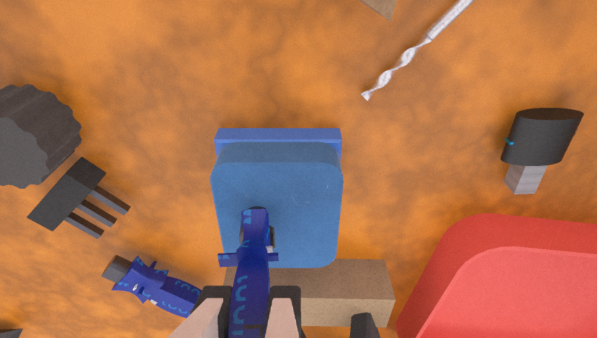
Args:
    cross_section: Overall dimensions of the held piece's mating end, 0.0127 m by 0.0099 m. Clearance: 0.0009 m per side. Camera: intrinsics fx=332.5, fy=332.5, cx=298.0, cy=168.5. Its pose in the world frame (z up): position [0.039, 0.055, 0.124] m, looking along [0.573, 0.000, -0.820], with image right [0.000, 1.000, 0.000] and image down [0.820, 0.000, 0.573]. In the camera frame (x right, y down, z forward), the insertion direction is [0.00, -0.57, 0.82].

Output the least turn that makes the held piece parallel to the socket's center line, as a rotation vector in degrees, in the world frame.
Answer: [3, 1, 0]
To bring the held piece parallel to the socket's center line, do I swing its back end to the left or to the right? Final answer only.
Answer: left
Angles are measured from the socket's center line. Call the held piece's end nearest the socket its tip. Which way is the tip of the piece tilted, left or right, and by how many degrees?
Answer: Left, 3 degrees
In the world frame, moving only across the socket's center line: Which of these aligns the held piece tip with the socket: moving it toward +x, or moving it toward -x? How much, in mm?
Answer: 11.7 mm +x
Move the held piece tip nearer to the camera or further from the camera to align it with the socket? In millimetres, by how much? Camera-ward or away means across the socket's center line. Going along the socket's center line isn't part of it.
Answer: 11.4 mm further
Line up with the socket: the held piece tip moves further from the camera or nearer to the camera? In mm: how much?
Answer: 11.4 mm further
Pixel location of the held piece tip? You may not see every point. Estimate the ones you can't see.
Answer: (257, 217)
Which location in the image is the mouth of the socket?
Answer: (262, 237)
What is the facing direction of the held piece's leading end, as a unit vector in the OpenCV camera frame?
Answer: [-0.06, -0.56, 0.82]
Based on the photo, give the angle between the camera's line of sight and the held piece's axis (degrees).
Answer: 43
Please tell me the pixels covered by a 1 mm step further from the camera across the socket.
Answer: 1.7
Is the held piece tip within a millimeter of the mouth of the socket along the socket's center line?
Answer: yes
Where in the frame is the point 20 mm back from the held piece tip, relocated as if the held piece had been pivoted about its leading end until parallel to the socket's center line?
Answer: (251, 257)
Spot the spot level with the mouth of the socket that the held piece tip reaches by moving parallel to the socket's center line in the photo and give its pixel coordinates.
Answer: (257, 217)
